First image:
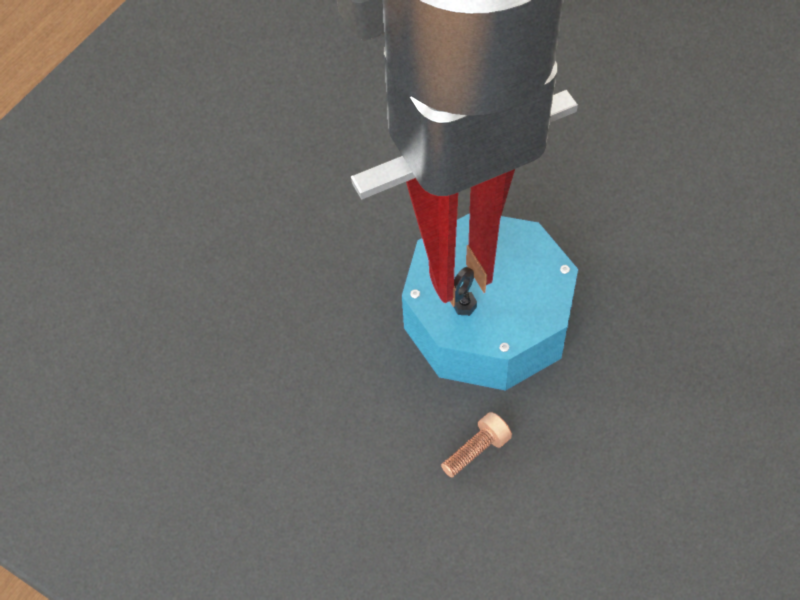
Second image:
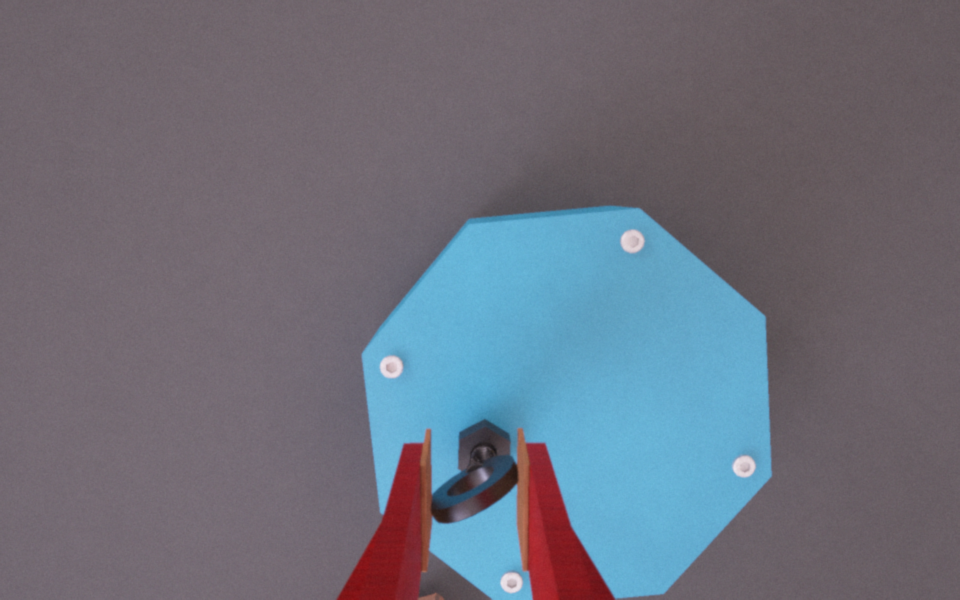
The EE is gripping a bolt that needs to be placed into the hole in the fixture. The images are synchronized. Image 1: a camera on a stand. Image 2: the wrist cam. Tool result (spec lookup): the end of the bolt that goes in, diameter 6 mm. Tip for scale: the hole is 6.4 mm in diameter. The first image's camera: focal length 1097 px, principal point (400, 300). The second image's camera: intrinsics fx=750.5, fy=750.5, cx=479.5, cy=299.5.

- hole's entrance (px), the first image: (464, 300)
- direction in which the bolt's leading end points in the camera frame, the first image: [0.15, 0.47, 0.87]
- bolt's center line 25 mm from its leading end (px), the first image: (460, 278)
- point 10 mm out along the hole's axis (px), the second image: (484, 471)
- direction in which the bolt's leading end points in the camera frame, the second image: [0.12, -0.15, 0.98]
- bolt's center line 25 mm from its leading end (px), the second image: (470, 502)
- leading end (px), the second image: (483, 458)
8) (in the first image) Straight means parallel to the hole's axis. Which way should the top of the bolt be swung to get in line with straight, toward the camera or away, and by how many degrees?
Away from the camera, 4°
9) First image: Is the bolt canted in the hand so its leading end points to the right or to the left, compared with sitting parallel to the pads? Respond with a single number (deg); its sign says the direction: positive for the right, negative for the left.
7
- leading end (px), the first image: (464, 299)
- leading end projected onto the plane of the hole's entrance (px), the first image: (464, 300)
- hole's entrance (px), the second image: (484, 455)
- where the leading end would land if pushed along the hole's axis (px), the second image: (483, 456)
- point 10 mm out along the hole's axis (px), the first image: (465, 291)
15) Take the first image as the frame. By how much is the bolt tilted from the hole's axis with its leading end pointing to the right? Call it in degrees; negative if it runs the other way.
6
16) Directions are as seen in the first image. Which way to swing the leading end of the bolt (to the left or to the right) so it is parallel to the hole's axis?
left
